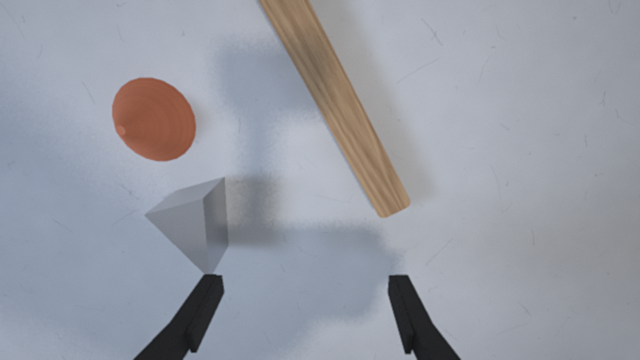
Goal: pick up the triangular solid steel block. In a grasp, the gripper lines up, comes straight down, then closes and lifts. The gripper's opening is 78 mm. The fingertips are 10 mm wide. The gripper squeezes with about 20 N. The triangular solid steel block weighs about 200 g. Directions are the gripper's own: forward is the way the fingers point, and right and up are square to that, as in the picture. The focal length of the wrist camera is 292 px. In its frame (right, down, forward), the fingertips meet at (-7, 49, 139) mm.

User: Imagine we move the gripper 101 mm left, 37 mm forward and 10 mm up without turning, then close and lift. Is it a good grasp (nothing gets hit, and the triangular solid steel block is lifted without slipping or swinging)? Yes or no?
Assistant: No
